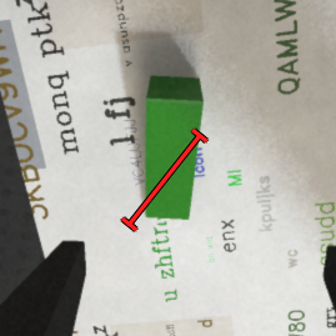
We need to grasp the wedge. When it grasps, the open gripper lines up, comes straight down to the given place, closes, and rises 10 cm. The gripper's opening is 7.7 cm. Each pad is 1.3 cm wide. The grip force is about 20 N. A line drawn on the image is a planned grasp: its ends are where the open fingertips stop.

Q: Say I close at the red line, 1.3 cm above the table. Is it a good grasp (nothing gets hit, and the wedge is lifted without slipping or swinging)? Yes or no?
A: No
